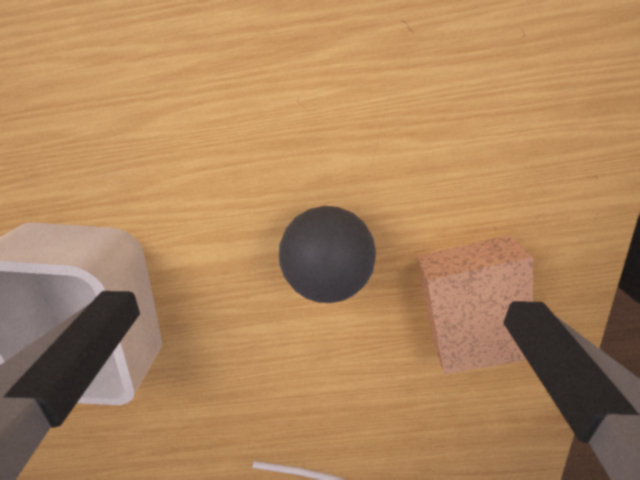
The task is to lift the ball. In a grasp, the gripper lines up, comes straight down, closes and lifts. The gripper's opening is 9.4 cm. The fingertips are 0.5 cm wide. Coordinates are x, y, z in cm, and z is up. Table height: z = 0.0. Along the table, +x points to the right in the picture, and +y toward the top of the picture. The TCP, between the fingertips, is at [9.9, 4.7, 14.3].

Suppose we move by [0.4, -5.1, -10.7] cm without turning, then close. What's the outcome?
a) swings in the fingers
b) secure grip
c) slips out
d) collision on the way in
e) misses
b

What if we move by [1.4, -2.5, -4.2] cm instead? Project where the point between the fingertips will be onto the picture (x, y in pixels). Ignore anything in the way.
[358, 288]

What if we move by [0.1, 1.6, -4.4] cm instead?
[325, 189]

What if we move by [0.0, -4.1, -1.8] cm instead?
[321, 363]

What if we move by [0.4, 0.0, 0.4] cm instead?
[337, 317]
